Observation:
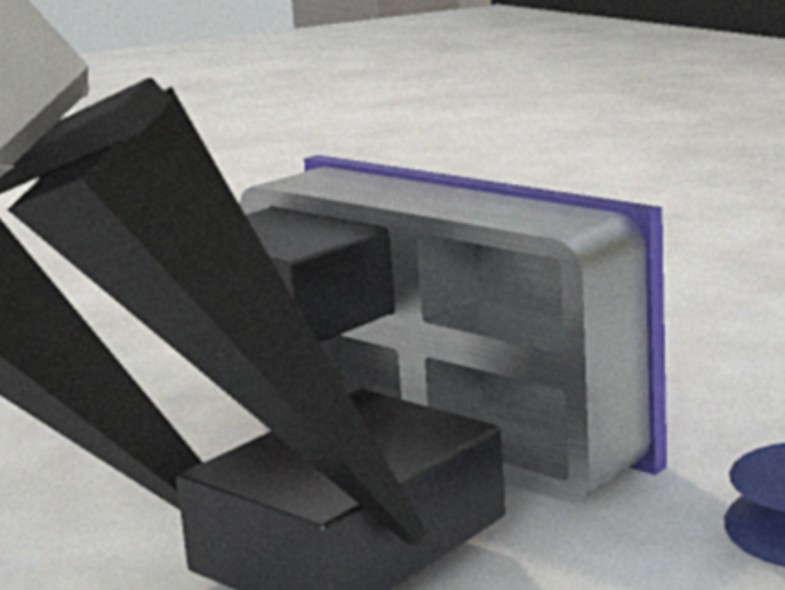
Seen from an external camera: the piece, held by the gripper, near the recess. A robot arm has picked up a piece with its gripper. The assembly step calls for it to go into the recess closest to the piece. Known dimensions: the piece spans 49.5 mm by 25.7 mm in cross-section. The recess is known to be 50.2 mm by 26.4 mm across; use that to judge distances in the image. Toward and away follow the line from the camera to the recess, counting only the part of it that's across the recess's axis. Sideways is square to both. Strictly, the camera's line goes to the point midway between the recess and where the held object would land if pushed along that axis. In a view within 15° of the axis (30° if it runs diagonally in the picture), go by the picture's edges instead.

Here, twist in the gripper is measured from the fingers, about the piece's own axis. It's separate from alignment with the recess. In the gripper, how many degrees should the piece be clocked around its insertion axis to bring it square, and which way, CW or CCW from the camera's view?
20.0° CCW

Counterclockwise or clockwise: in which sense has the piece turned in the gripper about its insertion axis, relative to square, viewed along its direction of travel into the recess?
Clockwise
